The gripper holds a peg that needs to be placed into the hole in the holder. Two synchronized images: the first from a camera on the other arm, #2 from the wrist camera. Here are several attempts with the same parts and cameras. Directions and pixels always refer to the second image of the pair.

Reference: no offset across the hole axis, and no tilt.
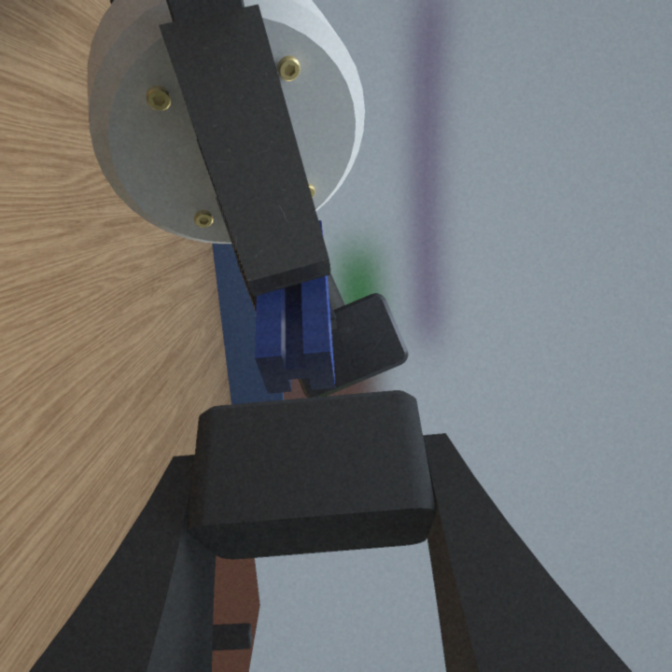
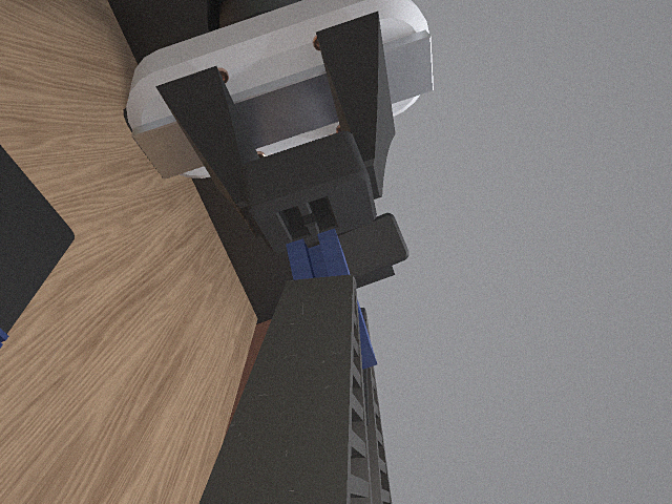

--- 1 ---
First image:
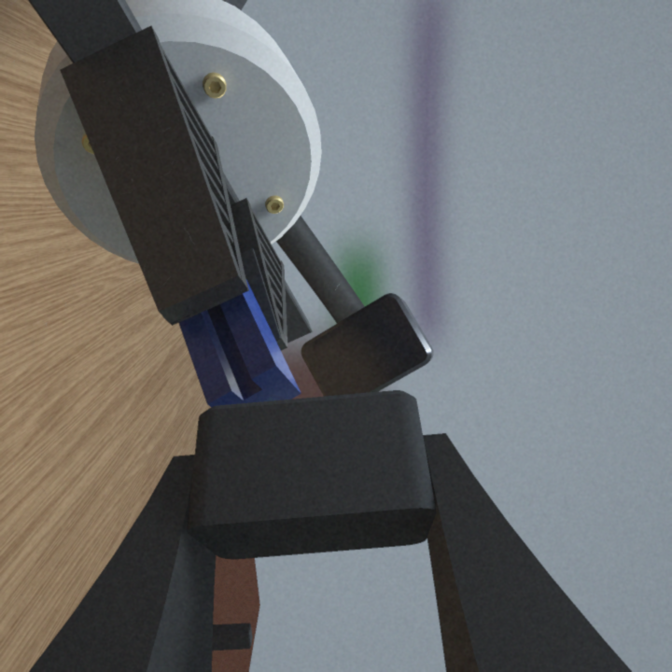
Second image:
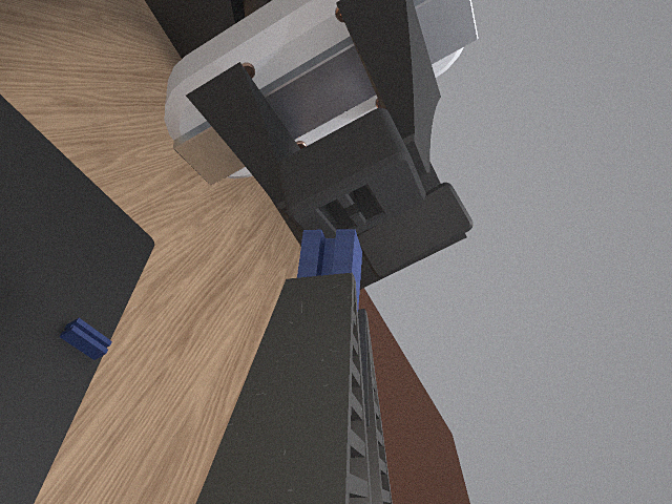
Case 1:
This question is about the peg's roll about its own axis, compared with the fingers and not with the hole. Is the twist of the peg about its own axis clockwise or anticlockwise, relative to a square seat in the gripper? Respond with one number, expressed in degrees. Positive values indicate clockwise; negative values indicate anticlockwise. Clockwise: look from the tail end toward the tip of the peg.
+1
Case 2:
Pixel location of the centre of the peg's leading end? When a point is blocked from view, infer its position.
(334, 241)

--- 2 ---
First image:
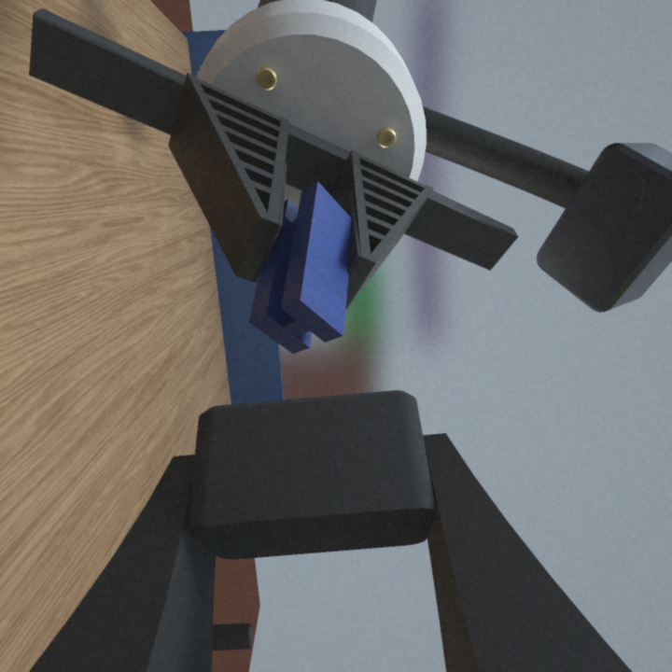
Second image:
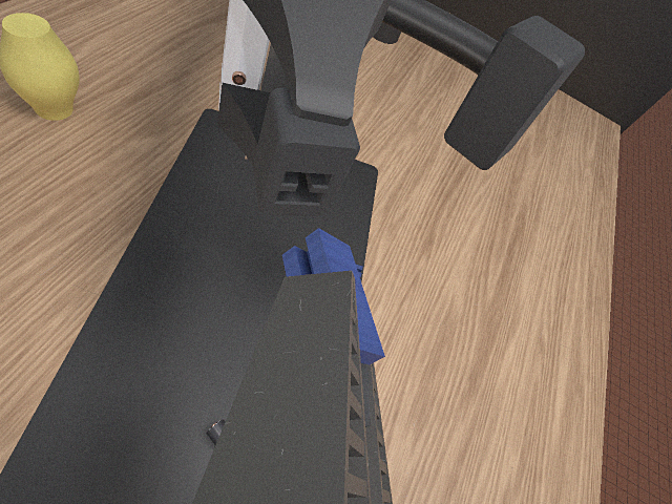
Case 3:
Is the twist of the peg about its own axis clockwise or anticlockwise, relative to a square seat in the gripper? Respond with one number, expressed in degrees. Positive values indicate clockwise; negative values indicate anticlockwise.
-27
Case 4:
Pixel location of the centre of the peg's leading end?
(316, 250)

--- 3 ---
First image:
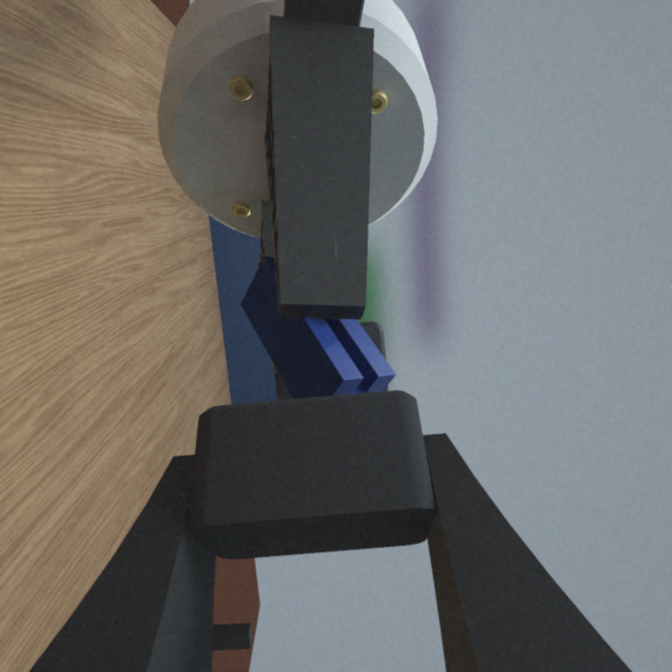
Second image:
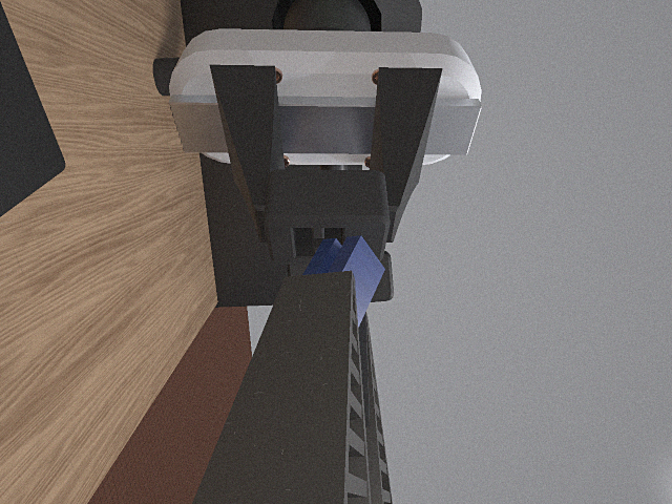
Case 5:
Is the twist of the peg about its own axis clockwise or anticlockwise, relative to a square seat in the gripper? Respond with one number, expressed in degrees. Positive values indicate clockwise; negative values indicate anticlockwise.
-25
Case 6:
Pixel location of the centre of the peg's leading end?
(354, 254)
